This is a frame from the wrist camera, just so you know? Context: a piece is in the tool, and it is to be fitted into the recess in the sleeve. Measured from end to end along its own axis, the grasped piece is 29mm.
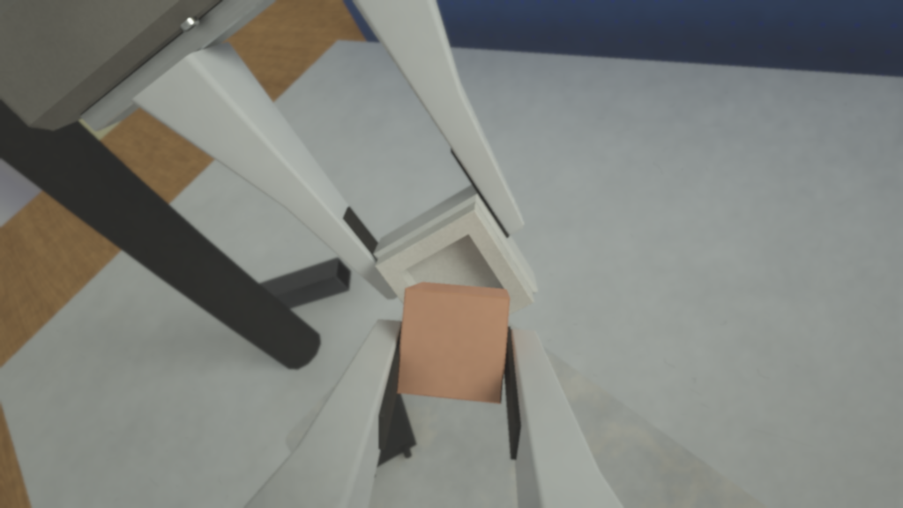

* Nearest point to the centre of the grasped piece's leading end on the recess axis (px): [451, 324]
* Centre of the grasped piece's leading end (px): [460, 327]
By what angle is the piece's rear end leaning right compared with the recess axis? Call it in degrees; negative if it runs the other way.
-4
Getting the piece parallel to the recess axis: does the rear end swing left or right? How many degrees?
4° right
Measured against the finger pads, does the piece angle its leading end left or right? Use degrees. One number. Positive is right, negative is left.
4
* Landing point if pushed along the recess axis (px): [463, 287]
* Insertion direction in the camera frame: [0.05, -0.41, 0.91]
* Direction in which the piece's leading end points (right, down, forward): [0.08, 0.00, 1.00]
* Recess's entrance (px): [455, 285]
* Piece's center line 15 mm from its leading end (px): [457, 335]
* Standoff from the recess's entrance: 23.5 mm
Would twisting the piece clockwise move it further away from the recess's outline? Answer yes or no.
Yes
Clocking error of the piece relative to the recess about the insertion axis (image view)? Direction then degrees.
CW 35 deg
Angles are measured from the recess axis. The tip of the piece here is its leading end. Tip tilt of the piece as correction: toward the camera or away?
As correction, the tip should be tilted 24° toward the camera.
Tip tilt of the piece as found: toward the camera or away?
As found, the tip is tilted 24° away from the camera.
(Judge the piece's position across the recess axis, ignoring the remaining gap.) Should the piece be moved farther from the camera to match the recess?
No
